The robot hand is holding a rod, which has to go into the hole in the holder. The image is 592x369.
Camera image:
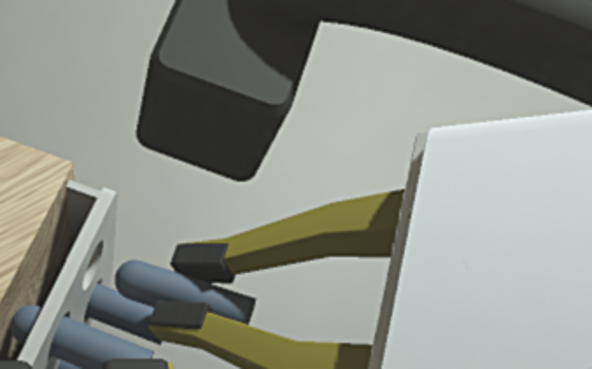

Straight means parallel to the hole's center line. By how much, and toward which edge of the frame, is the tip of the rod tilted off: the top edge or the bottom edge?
2° toward the bottom edge
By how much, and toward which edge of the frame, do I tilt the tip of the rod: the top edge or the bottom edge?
2° toward the top edge
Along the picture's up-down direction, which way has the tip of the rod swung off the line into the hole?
Downward
